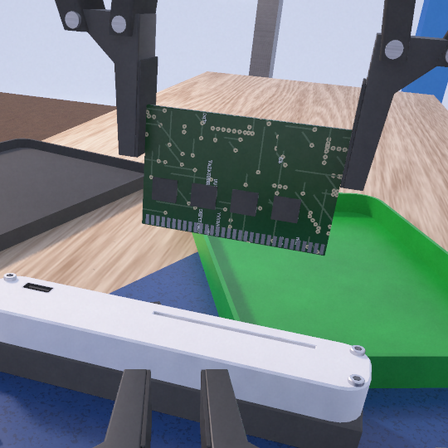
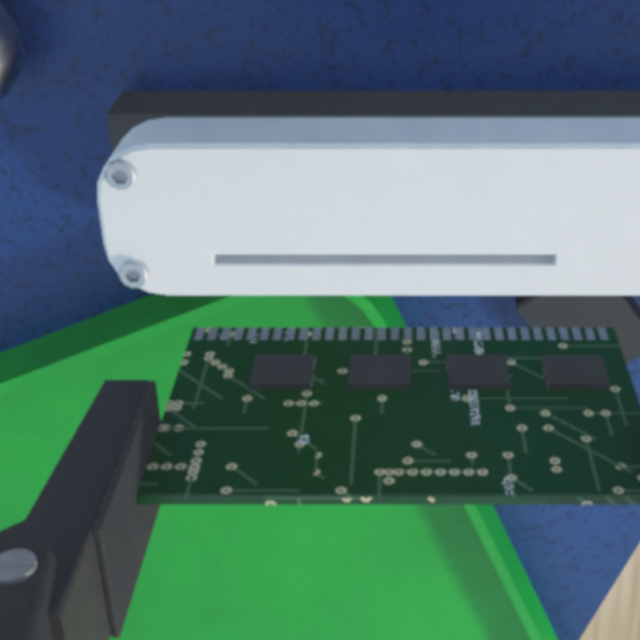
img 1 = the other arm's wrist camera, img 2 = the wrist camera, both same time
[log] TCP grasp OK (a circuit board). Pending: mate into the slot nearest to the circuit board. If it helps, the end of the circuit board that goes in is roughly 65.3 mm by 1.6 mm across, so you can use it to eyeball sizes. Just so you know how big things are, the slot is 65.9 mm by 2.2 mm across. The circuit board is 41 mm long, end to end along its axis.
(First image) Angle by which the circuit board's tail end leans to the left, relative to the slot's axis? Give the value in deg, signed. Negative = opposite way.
0
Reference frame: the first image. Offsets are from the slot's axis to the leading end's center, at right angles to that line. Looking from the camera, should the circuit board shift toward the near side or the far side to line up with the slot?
Far side
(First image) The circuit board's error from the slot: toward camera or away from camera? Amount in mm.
Toward camera, 7.5 mm.
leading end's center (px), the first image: [230, 238]
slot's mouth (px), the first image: [231, 329]
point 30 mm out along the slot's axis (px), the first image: [241, 259]
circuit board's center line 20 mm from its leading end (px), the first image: [237, 182]
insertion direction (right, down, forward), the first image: [-0.07, 0.86, 0.50]
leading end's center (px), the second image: [403, 330]
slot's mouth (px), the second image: [384, 259]
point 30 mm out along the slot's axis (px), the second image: [381, 340]
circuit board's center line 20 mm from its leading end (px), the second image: [403, 403]
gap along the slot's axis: 40.8 mm
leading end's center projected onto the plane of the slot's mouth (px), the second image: [403, 221]
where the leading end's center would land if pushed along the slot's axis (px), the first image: [218, 337]
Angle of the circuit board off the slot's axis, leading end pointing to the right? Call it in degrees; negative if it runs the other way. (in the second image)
0
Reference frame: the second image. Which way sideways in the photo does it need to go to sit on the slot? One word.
left
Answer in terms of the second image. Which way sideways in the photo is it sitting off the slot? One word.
right
